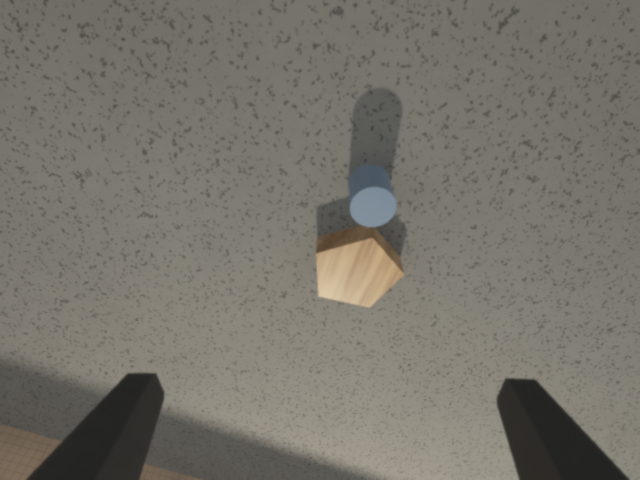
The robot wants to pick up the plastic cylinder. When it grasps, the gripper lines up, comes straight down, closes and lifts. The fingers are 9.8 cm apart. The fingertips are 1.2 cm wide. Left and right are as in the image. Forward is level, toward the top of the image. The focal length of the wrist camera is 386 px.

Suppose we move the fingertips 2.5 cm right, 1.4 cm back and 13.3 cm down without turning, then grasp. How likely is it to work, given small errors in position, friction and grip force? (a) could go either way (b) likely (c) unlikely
b

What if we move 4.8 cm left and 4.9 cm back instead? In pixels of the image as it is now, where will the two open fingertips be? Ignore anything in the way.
(63, 459) and (331, 465)

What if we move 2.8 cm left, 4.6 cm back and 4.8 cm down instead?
(161, 349) and (373, 352)

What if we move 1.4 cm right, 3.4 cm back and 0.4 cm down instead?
(226, 430) and (510, 436)
